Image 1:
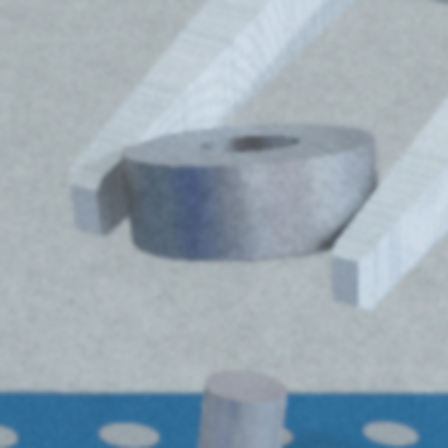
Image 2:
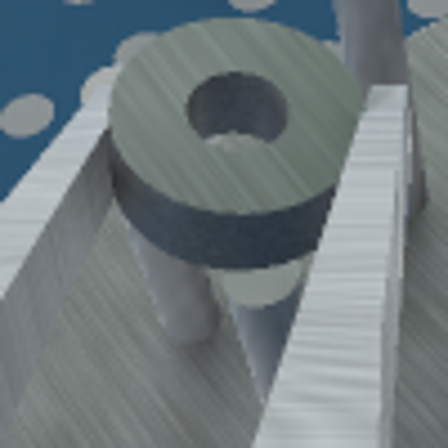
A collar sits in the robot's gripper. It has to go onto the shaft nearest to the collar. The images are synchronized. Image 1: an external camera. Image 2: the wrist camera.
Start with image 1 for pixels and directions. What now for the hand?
Swing the collar's rear end 11° right and 6° toward the camera, pivoting on its leading end. Then slide it straight on.
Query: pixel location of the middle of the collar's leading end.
[258, 234]
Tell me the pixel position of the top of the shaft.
[245, 386]
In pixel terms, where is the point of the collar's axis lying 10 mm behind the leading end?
[249, 143]
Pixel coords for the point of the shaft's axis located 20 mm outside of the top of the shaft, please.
[263, 218]
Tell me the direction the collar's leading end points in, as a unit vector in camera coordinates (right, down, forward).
[0.03, 0.93, 0.36]
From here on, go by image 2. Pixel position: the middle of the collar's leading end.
[234, 170]
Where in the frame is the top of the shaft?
[260, 274]
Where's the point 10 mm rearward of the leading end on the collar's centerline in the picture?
[237, 110]
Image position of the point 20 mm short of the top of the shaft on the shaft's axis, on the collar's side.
[228, 161]
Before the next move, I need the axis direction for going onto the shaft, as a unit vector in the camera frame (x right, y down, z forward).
[0.03, 0.74, 0.67]
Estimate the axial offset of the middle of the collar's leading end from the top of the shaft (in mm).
18
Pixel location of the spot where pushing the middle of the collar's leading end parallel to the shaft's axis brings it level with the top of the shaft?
[263, 272]
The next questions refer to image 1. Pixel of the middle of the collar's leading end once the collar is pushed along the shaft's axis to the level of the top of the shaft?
[242, 386]
